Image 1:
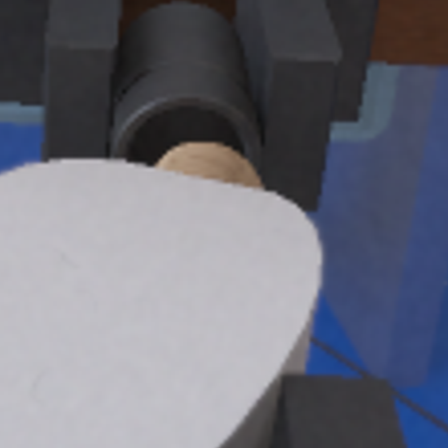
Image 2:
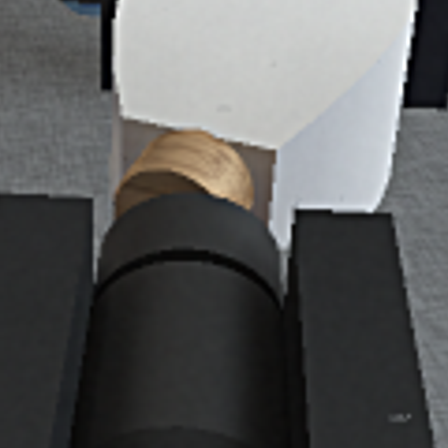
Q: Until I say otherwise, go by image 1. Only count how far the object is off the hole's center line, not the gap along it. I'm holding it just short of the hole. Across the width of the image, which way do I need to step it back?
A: To the left.
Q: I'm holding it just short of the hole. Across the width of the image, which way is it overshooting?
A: To the right.
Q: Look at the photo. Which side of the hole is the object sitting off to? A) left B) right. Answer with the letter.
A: B
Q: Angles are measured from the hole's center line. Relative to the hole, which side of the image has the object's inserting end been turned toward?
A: Right
